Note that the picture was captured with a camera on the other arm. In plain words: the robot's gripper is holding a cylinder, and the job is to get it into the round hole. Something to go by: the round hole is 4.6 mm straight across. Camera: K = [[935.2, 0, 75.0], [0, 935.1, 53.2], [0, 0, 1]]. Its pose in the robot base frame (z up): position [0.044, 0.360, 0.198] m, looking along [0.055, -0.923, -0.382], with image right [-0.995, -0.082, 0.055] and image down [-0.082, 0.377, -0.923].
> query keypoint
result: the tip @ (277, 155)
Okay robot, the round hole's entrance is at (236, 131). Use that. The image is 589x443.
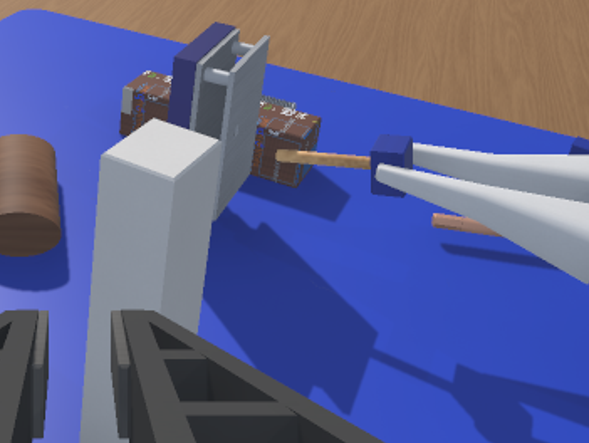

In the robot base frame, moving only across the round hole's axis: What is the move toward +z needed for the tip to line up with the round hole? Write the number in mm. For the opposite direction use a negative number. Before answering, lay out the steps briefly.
Move toward the bottom of the picture ≈ -4.3 mm, along [0.18, 0.42, -0.89]
Move further from the camera ≈ 1.1 mm, along [-0.35, -0.82, -0.46]
z: -4.3 × -0.89 + 1.1 × -0.46 = 3.3 mm
Final answer: 3.3
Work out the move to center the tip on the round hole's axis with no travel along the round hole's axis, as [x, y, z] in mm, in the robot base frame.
[-1.2, -2.7, 3.4]
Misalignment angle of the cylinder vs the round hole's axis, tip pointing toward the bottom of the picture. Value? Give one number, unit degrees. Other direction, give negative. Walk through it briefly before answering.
Tip at (277, 155)
30 mm back along its center line: (364, 162)
If it were straight, that would be at (363, 178)
The difference has a component of 15.5 px toward the top of the picture
At about 2.94 px/mm, that's 15.5 / 2.94 = 5.3 mm
Its rear end leans asin(5.3 / 30) = 10° that way, so its tip points toward the bottom of the picture
Final answer: 10
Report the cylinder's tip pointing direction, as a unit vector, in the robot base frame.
[0.90, -0.39, -0.20]
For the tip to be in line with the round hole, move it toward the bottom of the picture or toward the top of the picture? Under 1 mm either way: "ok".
Up
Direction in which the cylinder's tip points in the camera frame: [-0.87, -0.03, 0.49]
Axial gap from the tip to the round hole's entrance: 17.0 mm
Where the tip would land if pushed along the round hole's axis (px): (232, 142)
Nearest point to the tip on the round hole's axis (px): (281, 143)
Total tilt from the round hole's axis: 12°
